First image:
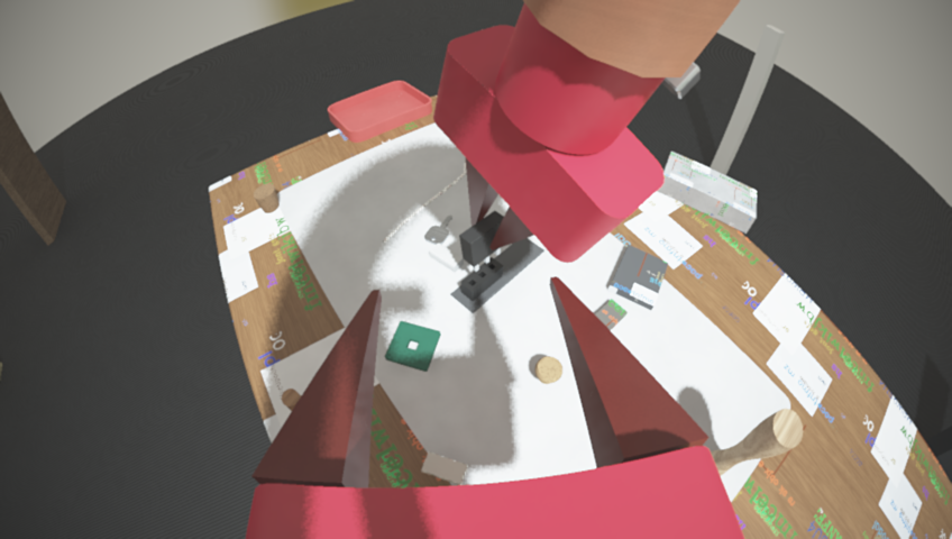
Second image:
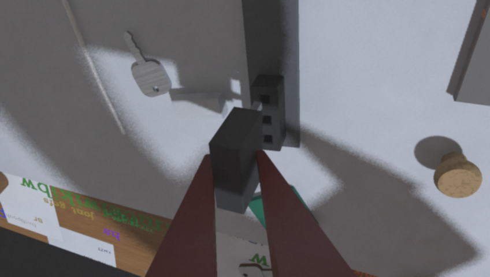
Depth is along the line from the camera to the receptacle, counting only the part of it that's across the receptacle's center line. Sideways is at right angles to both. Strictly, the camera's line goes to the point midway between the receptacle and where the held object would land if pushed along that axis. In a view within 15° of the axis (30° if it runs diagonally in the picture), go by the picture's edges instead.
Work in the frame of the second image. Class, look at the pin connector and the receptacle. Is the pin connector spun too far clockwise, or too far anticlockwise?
clockwise

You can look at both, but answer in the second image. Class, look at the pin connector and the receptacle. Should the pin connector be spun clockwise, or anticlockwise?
anticlockwise

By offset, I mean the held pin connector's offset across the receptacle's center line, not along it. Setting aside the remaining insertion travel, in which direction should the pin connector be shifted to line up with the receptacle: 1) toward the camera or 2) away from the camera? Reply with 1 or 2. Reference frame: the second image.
2

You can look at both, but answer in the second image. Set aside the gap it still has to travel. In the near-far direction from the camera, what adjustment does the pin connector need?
Move it farther from the camera.

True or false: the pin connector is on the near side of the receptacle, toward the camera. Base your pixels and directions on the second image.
True

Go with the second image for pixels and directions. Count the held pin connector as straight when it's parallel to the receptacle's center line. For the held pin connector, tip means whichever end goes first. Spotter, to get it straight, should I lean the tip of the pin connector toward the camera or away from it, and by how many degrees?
Away from the camera, 4°

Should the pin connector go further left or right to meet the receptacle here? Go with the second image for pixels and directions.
right

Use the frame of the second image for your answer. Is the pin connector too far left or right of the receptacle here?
left

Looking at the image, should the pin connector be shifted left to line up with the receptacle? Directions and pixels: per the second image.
No

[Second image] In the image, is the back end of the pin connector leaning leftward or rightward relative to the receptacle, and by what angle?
Leftward, 2°

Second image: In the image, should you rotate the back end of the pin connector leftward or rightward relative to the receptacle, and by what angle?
Rightward, 2°
